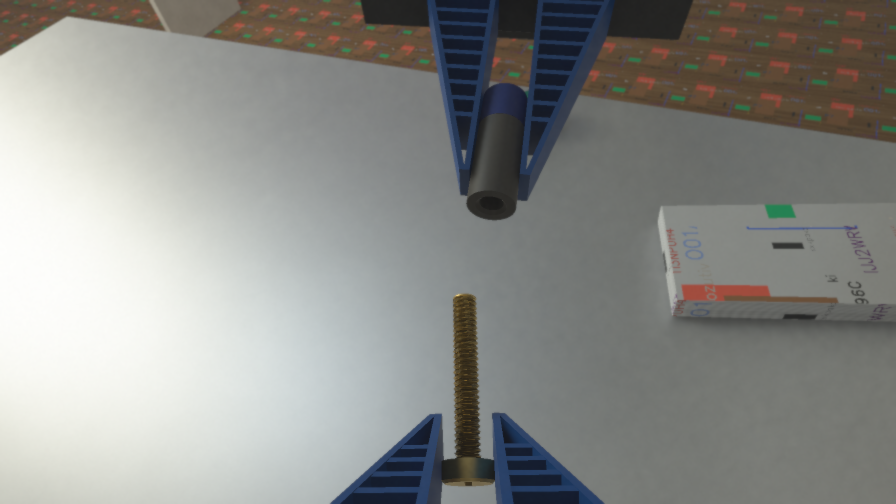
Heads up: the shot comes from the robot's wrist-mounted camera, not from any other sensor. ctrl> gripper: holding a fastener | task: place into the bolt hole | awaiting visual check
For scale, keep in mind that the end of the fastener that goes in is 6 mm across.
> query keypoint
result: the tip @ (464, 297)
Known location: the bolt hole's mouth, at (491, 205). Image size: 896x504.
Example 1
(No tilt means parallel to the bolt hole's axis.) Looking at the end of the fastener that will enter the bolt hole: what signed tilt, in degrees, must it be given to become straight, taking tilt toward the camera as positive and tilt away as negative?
-2°

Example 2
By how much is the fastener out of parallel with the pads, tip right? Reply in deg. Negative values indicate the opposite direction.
0

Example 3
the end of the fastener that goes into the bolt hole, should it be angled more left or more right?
right

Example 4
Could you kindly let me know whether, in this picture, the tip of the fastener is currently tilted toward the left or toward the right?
The tip is tilted toward the left.

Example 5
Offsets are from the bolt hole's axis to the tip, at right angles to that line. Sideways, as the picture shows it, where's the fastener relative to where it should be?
Too far left

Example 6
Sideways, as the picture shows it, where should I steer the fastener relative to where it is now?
Further right

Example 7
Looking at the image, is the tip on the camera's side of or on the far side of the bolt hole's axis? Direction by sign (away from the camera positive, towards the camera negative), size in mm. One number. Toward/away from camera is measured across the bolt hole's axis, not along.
+0.2
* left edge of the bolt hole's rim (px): (479, 204)
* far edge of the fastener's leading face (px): (463, 302)
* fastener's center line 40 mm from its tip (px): (468, 470)
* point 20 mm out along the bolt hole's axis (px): (482, 269)
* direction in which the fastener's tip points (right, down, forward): [0.00, -0.89, 0.47]
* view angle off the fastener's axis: 66°
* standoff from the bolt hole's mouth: 28.4 mm
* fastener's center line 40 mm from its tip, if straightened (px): (439, 467)
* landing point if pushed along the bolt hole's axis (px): (478, 204)
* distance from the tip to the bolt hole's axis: 3.5 mm
